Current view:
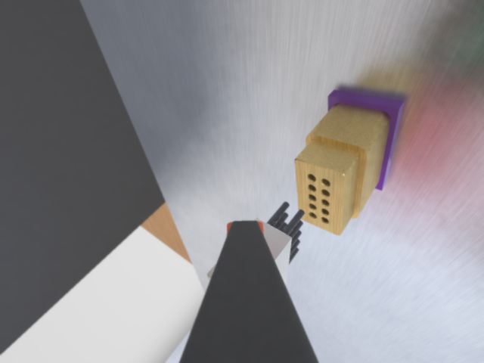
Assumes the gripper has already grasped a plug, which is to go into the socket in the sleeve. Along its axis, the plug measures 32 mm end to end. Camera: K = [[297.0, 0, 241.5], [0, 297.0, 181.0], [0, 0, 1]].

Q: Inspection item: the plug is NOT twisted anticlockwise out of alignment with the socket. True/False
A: True
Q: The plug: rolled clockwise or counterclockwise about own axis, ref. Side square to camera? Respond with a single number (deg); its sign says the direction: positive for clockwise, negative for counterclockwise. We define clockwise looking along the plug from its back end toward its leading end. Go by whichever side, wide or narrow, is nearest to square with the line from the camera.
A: -17
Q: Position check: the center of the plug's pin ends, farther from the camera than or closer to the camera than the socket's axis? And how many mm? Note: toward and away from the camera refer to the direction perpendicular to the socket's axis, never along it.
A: 4.3 mm closer
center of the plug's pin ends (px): [291, 227]
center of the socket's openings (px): [318, 200]
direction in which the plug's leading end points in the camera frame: [0.61, -0.60, 0.52]
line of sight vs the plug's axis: 59°
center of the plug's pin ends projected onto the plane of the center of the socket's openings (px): [318, 191]
